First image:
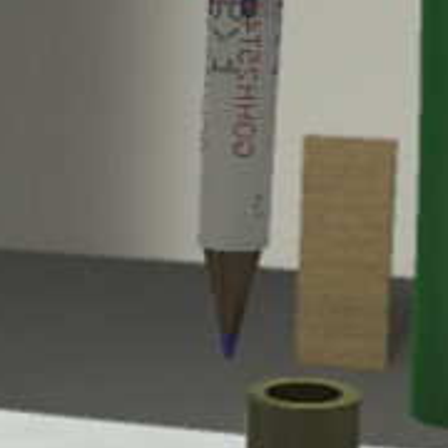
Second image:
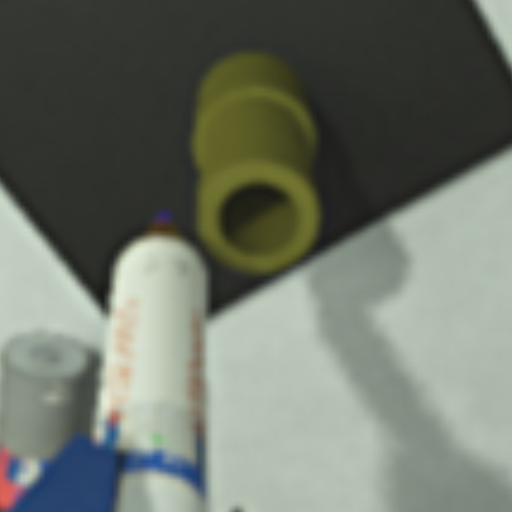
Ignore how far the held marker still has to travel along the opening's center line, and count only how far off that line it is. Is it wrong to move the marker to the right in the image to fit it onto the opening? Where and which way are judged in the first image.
No

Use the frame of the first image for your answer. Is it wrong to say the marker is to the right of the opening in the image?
Yes

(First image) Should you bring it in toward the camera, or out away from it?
In toward the camera

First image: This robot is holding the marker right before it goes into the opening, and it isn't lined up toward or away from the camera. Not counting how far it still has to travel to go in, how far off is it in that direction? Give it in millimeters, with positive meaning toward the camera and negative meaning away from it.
-8.8 mm
